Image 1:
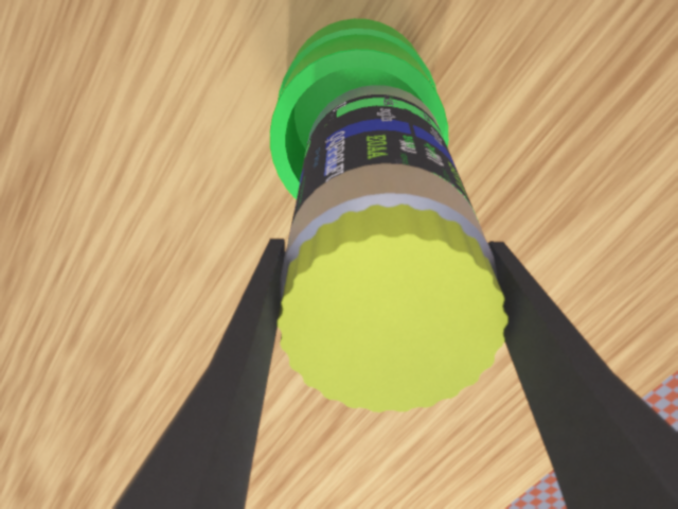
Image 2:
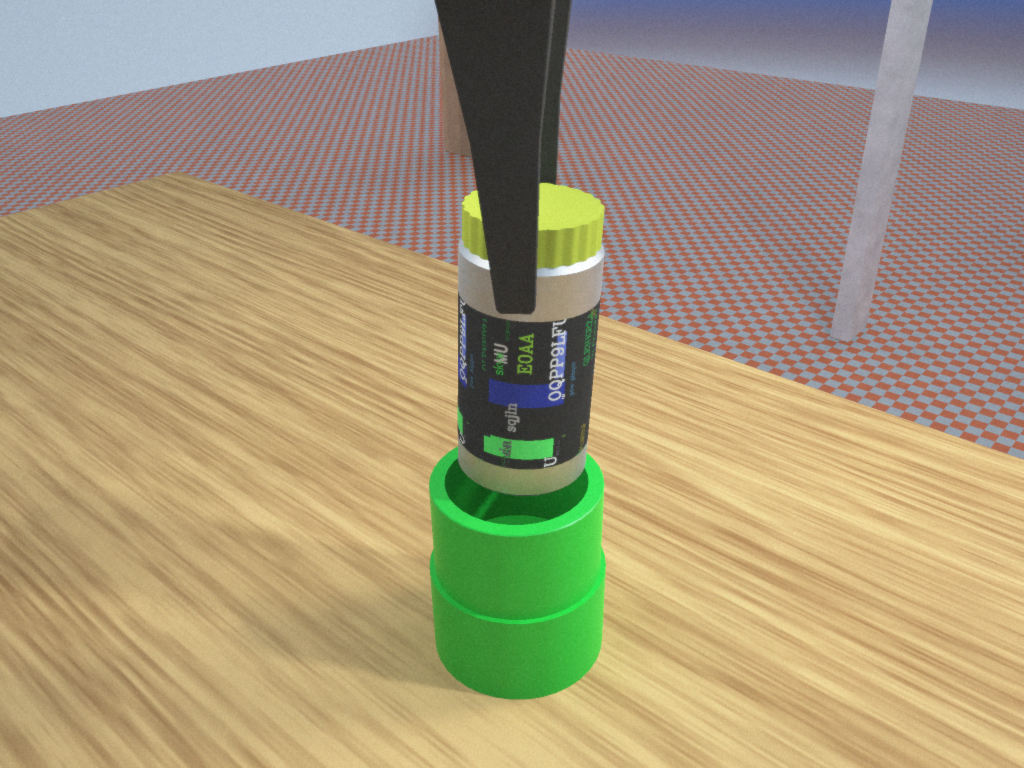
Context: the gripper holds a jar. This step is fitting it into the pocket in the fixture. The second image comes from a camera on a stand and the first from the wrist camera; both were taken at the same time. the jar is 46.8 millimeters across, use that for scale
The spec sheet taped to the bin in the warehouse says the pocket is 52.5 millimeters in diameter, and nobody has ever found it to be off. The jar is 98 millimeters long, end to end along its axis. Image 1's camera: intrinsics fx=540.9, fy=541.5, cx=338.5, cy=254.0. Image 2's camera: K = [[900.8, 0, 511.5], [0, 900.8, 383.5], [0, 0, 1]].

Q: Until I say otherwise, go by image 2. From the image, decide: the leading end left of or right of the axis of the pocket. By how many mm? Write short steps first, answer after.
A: Leading end at (521, 460), pocket at (516, 479)
Gap along the axis ≈ 4.7 mm
Pushed straight in, it lands at (521, 470)
Its miss has a component of 5.3 px right
Scale that way ≈ 2.73 px/mm
Offset = 5.3 / 2.73 = 1.9 mm
Answer: right, 1.9 mm

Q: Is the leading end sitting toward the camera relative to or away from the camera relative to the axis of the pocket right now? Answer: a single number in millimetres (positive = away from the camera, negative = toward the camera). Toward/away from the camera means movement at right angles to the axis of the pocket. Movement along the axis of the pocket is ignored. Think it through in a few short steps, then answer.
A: Image 2: leading end at (521, 460), pocket at (516, 479)
Image 1: leading end at (374, 151), pocket at (358, 144)
Let g be the gap along the axis, d the offset away from image 2's camera, and s the offset to the right in image 2
s ≈ 1.9 mm
In image 2 it looks 6.9 mm out along the axis: 0.81 g + 0.59 d = 6.9
In image 1 it looks 5.4 mm across the axis (right is positive): 1.0 d + 0.08 s = 5.4
Solving: g = 4.7 mm, d = 5.2 mm
Answer: +5.2

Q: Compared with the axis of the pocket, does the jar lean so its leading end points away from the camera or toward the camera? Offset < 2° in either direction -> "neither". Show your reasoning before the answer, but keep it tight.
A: If it were straight, the jar would be seen about 55° from end-on
It's seen about 55° from end-on
Its rear end leans 55 - 55 = 0°
Answer: neither

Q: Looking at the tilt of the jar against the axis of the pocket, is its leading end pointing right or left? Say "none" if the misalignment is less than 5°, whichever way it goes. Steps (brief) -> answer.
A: Leading end at (521, 460)
50 mm back along its center line: (527, 339)
If it were straight, that would be at (520, 338)
The difference has a component of 6.8 px right
At about 2.95 px/mm, that's 6.8 / 2.95 = 2.3 mm
Its rear end leans asin(2.3 / 50) = 3° that way, so its leading end points left
Answer: none

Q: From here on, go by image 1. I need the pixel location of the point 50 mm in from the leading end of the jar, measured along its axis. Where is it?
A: (380, 219)

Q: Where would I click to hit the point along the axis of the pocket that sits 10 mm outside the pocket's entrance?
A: (359, 153)

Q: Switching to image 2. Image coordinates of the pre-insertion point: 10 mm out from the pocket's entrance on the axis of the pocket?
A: (516, 456)

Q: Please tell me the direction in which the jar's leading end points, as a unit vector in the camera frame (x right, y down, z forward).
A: [-0.03, 0.86, 0.51]

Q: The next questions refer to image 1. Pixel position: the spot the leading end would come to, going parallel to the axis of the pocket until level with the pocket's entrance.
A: (374, 147)
